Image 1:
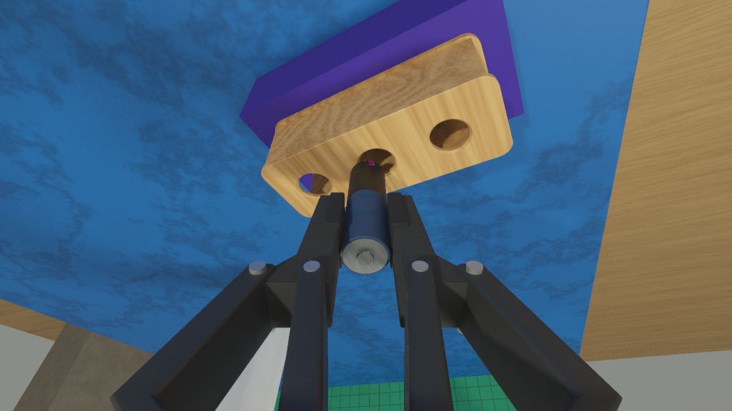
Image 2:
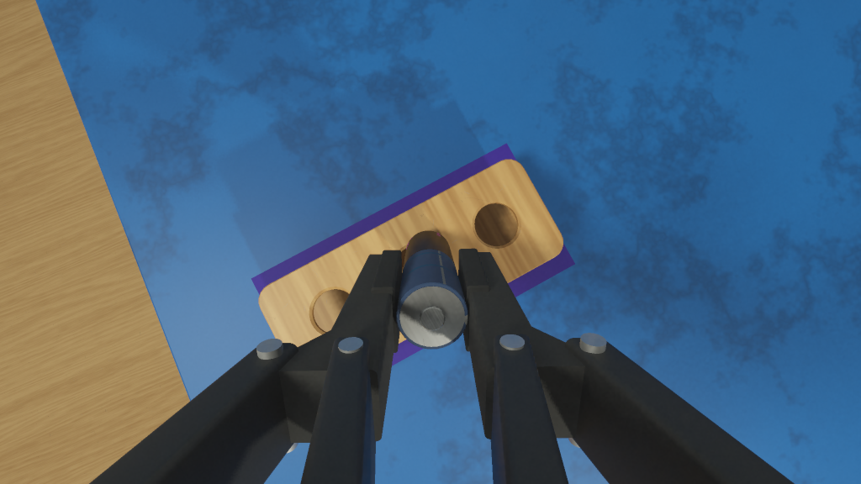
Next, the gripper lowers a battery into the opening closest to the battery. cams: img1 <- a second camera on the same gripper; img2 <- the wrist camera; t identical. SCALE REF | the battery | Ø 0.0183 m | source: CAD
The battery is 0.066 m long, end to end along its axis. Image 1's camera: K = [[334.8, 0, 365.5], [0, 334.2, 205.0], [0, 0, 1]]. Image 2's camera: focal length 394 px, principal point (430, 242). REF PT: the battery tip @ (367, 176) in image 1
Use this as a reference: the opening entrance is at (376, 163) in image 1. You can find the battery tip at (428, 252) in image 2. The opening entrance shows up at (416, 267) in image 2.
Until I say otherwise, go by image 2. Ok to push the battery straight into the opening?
No. Tilt the battery's back end 18° up in the image, pivoting on its tip. Shift the battery 4.7 mm left and 6.4 mm down in the image. Then push it straight in.
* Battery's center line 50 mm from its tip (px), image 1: (365, 232)
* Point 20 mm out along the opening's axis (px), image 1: (376, 192)
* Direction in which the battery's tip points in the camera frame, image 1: [0.02, -0.52, 0.85]
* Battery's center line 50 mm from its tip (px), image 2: (430, 295)
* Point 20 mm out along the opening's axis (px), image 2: (416, 266)
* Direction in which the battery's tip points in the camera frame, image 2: [-0.02, -0.23, 0.97]
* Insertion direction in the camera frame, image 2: [-0.02, 0.08, 1.00]
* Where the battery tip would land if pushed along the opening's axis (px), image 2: (428, 252)
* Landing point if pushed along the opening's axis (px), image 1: (367, 172)
